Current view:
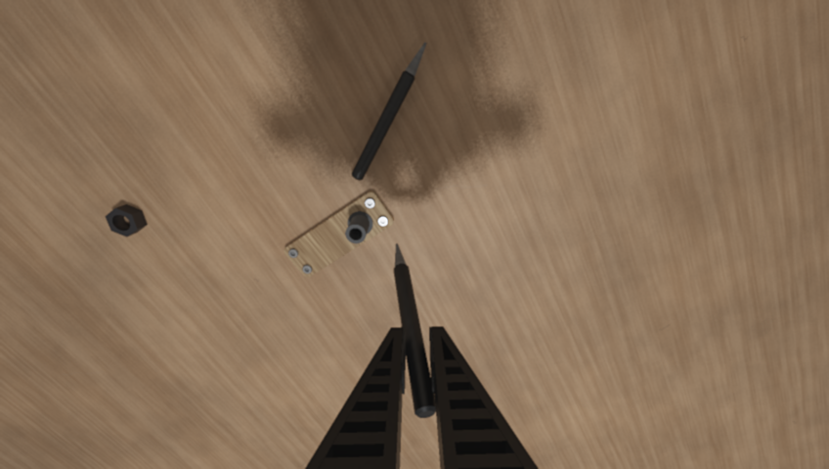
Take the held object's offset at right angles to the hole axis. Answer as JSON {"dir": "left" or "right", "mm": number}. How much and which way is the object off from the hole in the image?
{"dir": "right", "mm": 22.3}

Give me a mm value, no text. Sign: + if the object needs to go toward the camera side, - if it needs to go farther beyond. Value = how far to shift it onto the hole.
-9.5

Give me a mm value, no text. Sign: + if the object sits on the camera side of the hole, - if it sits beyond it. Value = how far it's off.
9.5

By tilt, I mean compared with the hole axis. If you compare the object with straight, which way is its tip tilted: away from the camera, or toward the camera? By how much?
Toward the camera, 16 degrees

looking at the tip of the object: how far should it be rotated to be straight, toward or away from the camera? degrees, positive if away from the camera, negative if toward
+16°

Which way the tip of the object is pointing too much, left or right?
It points too much to the left.

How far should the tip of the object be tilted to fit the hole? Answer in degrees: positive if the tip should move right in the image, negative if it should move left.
+14°

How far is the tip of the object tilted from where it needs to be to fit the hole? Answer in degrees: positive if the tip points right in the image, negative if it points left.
-14°
